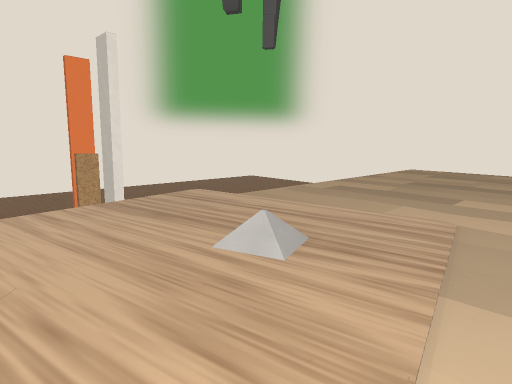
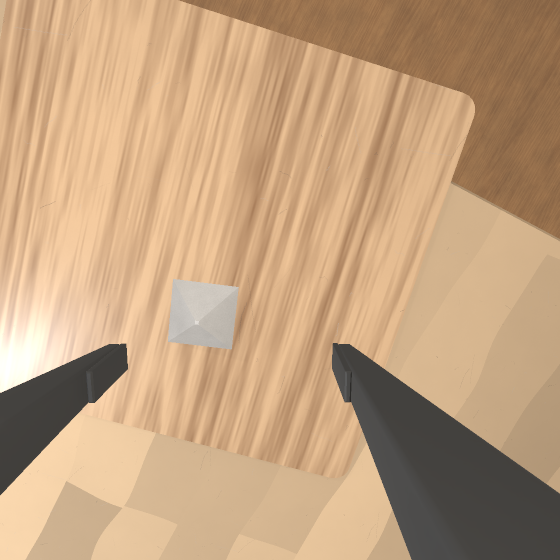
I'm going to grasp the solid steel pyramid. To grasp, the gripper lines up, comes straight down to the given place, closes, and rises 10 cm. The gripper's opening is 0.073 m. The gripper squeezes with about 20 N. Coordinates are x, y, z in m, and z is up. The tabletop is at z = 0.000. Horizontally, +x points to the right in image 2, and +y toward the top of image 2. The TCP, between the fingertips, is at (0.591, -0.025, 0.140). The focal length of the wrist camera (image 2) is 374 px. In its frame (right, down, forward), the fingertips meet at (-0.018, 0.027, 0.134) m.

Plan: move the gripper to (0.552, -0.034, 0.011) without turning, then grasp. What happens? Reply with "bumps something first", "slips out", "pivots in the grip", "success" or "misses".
slips out
